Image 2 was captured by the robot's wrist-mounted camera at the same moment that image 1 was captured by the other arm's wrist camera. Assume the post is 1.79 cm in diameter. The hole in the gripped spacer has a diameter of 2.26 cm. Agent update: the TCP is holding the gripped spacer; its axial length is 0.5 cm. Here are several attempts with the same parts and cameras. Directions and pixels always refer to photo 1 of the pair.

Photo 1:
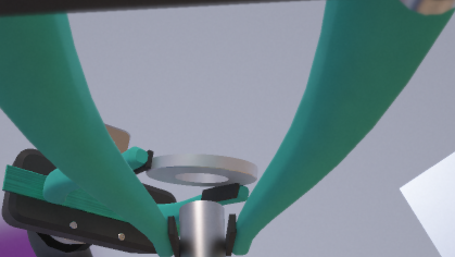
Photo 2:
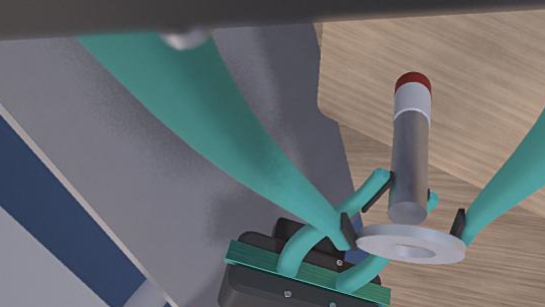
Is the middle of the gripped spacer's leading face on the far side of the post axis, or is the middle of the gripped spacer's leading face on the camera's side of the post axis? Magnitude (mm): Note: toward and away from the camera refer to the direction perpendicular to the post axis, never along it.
far side, 3.6 mm
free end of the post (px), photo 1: (201, 210)

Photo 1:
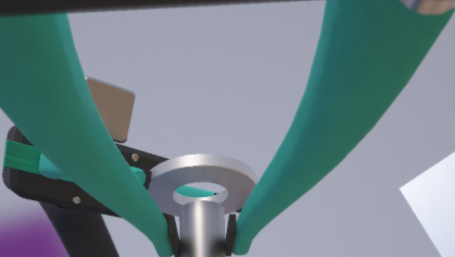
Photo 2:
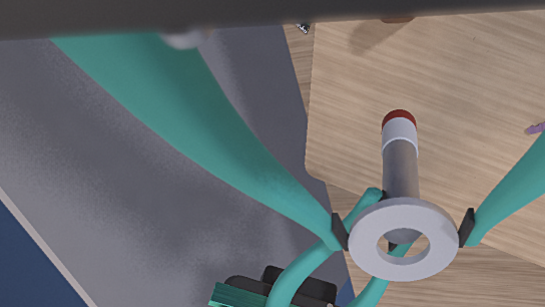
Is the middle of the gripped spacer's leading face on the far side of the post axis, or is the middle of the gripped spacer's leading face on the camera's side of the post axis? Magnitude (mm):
far side, 1.3 mm
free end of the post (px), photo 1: (201, 210)

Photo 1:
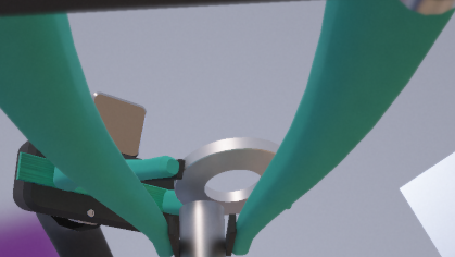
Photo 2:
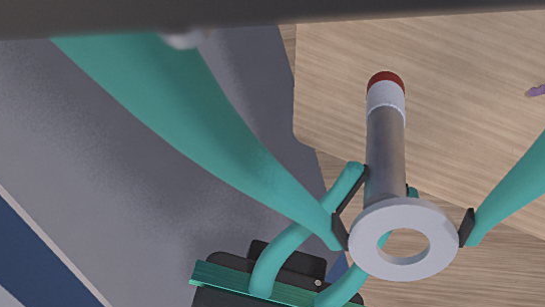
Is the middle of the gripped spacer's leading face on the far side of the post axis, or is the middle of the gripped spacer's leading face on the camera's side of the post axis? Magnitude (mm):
camera's side, 5.6 mm
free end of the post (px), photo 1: (201, 210)

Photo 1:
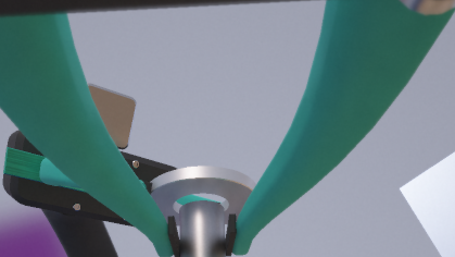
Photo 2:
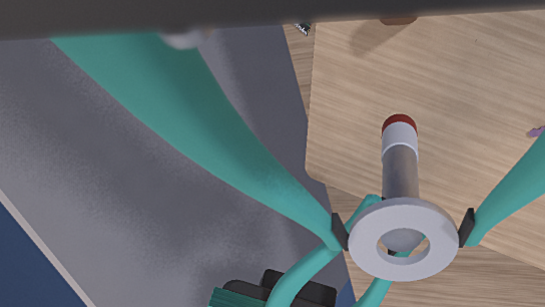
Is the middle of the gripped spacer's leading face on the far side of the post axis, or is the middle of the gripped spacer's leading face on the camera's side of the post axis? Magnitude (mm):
far side, 1.6 mm
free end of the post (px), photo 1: (201, 210)

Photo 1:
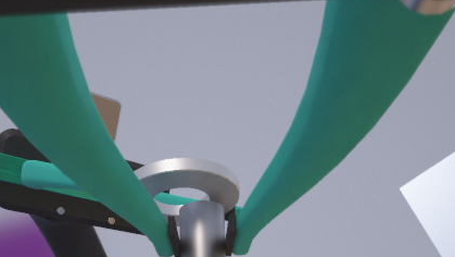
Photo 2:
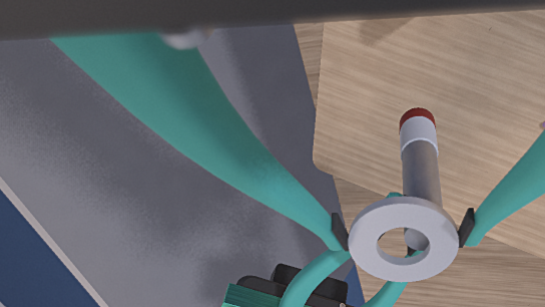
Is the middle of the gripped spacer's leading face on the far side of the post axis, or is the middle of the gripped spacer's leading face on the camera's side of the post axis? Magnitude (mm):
camera's side, 4.5 mm
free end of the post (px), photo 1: (201, 210)
